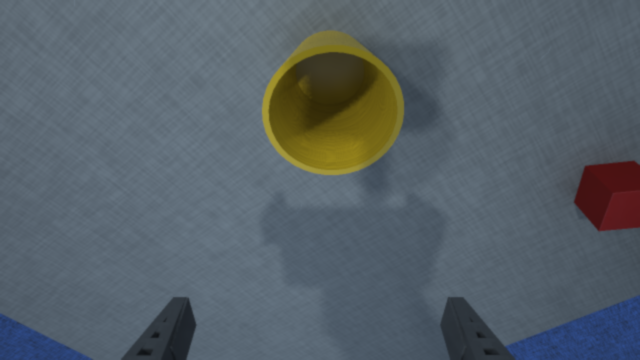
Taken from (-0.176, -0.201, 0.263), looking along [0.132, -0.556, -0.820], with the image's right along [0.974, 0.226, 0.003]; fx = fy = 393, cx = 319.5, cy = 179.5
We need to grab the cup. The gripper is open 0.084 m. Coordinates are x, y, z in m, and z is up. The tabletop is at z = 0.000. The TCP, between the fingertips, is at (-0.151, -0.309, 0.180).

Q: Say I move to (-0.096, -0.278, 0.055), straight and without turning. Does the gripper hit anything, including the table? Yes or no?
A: No

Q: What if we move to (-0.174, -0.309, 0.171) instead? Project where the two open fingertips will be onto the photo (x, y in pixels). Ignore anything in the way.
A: (133, 278) and (374, 278)

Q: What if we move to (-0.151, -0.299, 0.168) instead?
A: (203, 262) and (446, 262)

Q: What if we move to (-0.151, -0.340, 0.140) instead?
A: (212, 277) and (394, 277)

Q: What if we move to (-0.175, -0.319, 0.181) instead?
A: (120, 320) and (368, 320)
